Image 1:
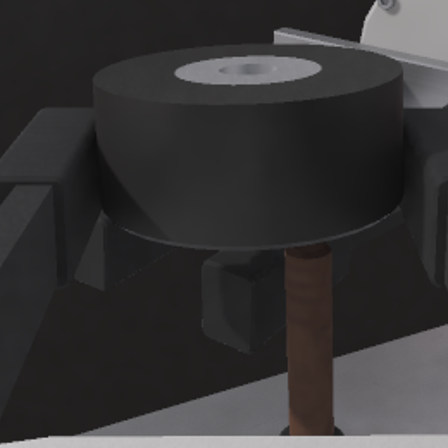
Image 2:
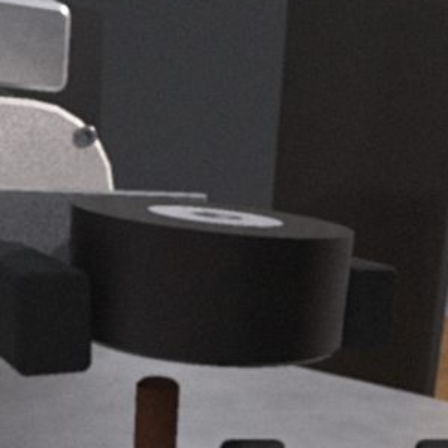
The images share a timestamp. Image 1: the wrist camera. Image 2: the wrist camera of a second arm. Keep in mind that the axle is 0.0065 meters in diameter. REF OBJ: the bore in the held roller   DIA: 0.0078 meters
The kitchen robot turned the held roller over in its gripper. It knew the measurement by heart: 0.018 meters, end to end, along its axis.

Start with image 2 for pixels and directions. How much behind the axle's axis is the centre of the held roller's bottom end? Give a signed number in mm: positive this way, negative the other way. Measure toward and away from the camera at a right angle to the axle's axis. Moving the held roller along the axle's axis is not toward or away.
2.9
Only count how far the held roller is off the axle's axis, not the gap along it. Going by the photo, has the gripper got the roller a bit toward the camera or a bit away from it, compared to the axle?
A bit away from the camera, 2.9 mm.
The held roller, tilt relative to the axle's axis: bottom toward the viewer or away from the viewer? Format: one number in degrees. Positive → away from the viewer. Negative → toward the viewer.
1
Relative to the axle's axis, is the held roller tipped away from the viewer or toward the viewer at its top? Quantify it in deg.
1° toward
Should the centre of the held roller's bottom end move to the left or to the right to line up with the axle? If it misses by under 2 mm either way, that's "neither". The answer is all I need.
left
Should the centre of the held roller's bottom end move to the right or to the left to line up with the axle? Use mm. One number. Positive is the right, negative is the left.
-6.9
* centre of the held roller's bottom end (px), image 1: [252, 196]
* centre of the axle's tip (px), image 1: [307, 244]
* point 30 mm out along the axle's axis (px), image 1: [303, 32]
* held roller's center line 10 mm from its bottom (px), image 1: [250, 126]
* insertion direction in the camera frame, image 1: [0.03, 0.98, 0.22]
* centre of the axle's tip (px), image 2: [158, 379]
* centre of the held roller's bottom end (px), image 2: [207, 332]
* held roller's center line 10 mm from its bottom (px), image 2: [212, 268]
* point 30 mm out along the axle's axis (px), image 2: [168, 176]
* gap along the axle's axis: 7.1 mm
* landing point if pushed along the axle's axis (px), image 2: [204, 377]
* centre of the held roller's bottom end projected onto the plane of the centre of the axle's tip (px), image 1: [254, 244]
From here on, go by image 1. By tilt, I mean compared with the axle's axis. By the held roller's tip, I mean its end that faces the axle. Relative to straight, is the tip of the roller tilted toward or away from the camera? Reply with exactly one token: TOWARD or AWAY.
TOWARD
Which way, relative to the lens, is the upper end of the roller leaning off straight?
Away from the lens
